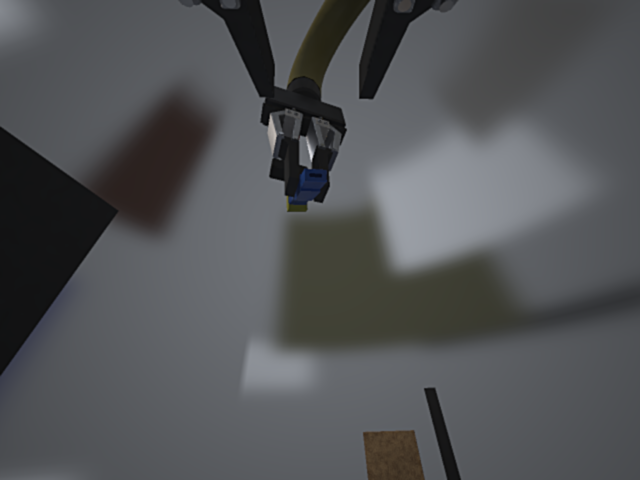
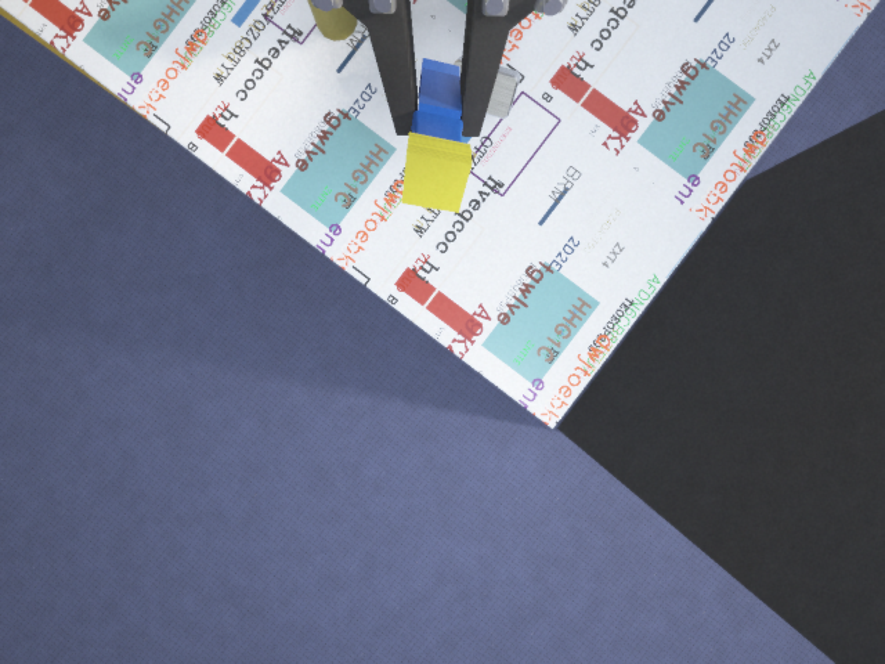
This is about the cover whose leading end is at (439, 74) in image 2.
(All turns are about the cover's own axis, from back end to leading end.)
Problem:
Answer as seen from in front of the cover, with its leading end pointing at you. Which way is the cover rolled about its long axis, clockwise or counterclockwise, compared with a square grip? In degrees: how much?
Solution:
Counterclockwise, 10°
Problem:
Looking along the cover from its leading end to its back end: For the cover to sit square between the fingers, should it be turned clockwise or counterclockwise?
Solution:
Clockwise
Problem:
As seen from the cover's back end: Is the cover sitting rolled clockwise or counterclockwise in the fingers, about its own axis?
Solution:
Clockwise
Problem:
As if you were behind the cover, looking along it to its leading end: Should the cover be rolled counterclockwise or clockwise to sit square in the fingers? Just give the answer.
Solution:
Counterclockwise
